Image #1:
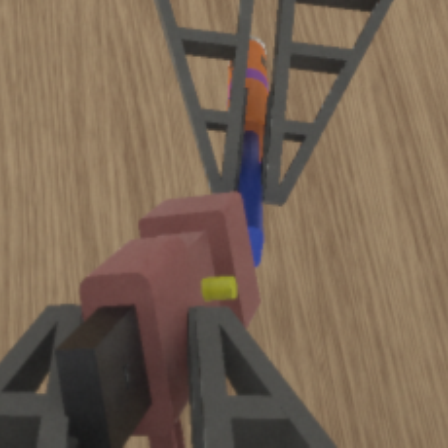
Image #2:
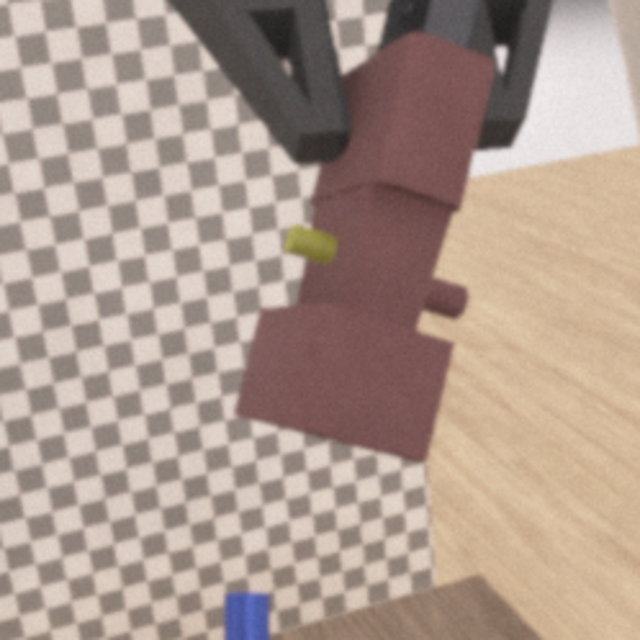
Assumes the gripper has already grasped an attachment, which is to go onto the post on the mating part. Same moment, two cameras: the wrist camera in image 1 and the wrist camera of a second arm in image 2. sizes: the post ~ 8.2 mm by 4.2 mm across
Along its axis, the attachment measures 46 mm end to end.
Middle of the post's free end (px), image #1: x=250, y=248
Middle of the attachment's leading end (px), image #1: x=210, y=251
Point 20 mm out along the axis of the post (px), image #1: x=251, y=328
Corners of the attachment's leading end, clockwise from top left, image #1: x=161, y=199, x=241, y=190, x=262, y=305, x=180, y=310
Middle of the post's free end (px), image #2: x=246, y=595
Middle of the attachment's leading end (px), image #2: x=323, y=438
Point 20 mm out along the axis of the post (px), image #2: x=245, y=386
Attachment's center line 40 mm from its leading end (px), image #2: x=426, y=22
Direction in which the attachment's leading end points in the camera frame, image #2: [-0.25, 0.96, -0.10]
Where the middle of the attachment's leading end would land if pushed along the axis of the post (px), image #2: x=328, y=589
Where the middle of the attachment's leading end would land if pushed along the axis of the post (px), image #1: x=213, y=205
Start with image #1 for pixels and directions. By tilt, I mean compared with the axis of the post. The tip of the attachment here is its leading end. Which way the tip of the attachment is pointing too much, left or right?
It points too much to the right.
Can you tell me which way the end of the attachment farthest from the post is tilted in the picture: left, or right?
Left
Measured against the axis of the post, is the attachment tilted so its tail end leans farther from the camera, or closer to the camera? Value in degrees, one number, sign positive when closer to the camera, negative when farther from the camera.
14
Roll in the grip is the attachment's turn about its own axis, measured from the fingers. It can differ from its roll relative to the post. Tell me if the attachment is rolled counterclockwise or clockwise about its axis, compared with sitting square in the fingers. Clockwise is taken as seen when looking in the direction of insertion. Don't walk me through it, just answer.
Counterclockwise
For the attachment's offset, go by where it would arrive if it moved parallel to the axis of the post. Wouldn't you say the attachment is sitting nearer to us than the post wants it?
Yes
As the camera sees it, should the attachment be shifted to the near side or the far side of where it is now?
the far side
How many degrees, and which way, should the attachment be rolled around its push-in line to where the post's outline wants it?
20° clockwise.
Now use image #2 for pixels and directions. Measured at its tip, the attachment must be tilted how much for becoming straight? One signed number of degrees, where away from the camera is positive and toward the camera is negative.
-13°
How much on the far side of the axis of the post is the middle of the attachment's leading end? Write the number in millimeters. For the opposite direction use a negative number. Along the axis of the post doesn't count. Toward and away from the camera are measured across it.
-7
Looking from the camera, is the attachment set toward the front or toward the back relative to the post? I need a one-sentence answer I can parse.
It is set toward the front.
